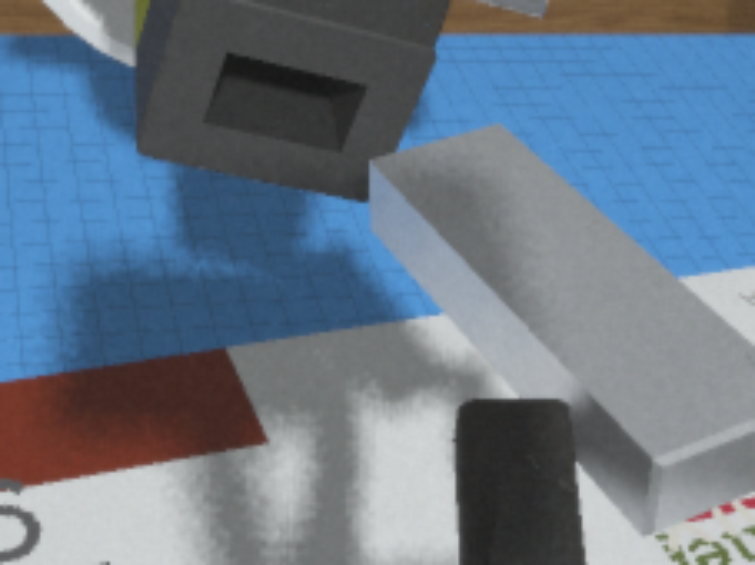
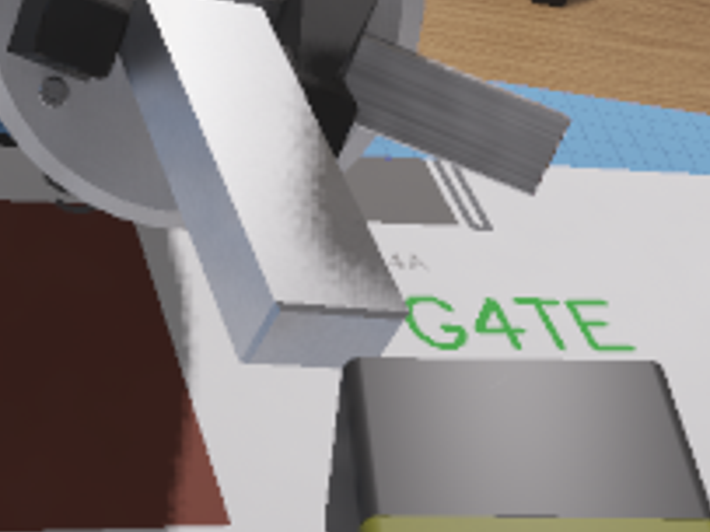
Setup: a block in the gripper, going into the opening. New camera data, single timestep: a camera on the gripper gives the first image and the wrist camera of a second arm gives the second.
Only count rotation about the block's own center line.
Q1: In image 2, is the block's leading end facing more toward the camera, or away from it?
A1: toward
